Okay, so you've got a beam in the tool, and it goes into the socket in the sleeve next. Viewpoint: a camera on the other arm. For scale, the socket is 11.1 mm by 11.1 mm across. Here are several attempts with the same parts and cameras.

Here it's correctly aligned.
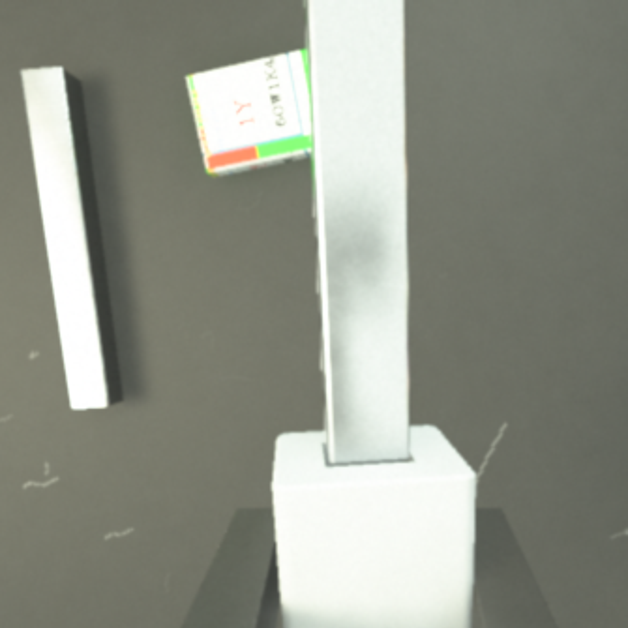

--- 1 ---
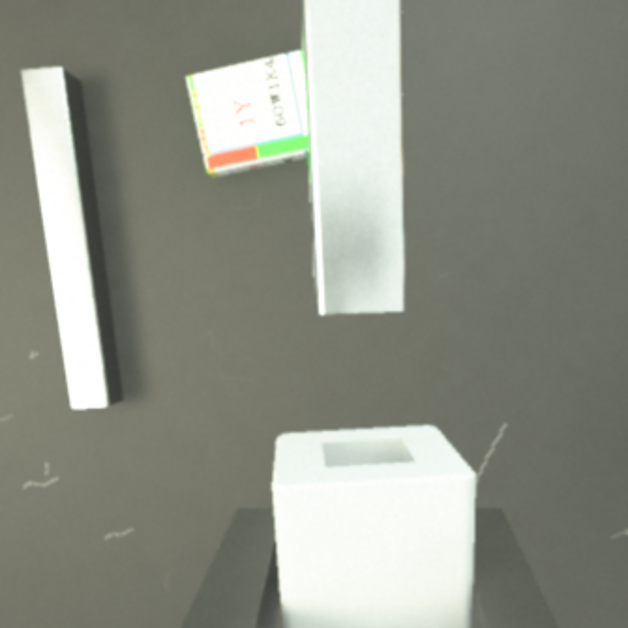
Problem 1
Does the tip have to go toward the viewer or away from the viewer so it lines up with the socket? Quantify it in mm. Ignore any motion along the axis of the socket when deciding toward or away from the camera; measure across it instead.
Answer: Toward, 0.2 mm
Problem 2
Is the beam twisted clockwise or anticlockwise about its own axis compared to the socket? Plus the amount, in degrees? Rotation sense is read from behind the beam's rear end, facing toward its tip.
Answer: 0.0 degrees
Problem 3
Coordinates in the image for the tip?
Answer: (358, 309)
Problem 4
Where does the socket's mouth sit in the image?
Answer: (365, 451)
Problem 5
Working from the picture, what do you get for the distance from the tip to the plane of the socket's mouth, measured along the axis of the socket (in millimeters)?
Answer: 18.0 mm

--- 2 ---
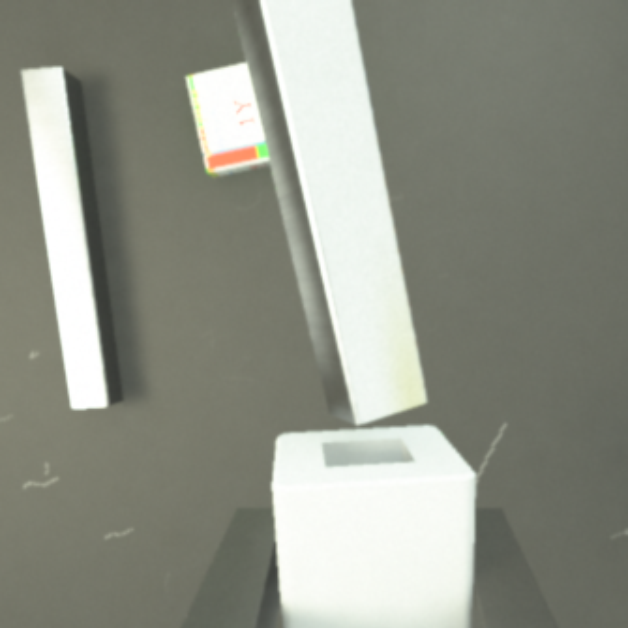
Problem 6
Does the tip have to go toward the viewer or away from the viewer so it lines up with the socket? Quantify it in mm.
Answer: Toward, 0.6 mm
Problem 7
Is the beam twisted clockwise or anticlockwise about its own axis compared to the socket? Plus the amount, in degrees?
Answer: Anticlockwise, 18.0 degrees
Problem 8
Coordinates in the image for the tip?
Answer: (377, 407)
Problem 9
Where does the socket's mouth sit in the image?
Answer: (365, 451)
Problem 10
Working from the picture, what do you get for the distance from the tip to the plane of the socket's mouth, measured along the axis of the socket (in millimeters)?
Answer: 5.7 mm
